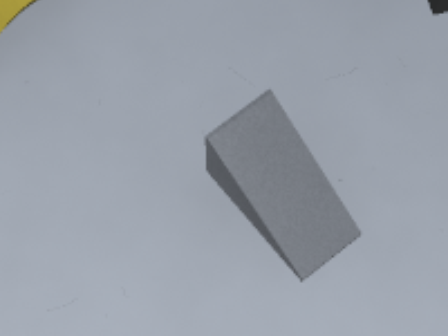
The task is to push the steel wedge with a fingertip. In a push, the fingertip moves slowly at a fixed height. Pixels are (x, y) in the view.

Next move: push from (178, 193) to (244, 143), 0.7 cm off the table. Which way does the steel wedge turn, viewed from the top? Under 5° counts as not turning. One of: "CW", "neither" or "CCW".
CW
